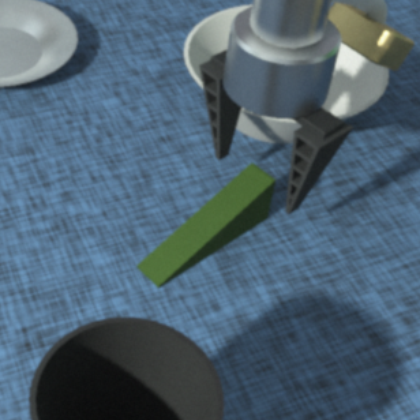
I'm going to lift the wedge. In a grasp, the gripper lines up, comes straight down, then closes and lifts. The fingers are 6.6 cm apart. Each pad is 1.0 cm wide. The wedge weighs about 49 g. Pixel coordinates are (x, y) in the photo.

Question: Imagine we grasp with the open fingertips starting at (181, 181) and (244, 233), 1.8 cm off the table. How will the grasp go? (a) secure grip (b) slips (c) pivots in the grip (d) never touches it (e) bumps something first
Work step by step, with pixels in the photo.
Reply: Way in: clear.
The fingers overlap it by 1.2 cm from their tips.
Width at the pads: 2.2 cm
Once gripped, the pads press on it head-on.
Weight: about 49 g
Center of mass: (221, 220), 0.1 cm horizontally from the middle of where it's gripped
The pads can hold that.
Answer: a
